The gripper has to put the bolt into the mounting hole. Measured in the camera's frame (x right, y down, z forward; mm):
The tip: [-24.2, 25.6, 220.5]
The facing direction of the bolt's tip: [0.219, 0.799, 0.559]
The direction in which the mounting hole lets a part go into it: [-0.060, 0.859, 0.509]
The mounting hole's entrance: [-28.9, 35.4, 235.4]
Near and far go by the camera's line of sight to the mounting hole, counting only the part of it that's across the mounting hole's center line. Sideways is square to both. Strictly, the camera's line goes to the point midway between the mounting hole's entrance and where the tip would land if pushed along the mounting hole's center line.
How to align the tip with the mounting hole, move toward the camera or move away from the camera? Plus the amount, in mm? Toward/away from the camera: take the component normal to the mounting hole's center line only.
away, 8.2 mm
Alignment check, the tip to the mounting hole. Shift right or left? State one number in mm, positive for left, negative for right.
2.9
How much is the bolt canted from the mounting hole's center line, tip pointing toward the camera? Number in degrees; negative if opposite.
-3
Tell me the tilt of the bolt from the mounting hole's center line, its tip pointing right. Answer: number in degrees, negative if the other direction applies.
16
